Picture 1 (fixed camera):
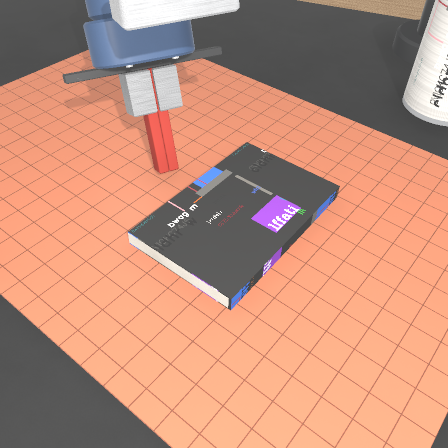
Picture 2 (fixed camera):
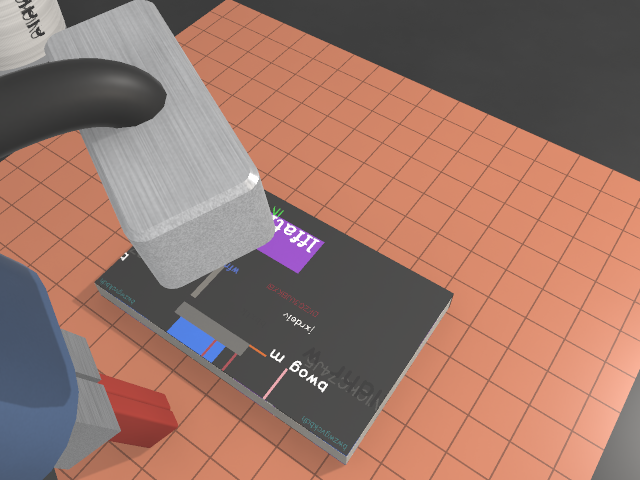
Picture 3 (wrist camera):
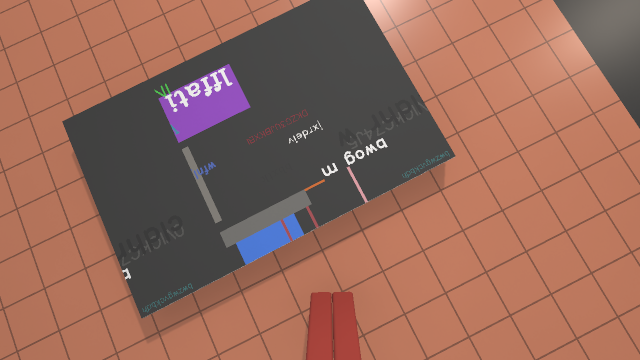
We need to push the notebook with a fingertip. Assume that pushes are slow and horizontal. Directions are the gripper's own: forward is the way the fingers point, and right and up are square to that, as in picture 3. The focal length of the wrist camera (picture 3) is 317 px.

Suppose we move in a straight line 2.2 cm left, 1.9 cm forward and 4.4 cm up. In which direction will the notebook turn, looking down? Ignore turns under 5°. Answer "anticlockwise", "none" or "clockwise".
none

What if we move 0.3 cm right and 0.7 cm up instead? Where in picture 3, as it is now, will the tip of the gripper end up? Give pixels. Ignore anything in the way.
(339, 291)

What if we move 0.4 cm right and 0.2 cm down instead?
(341, 311)
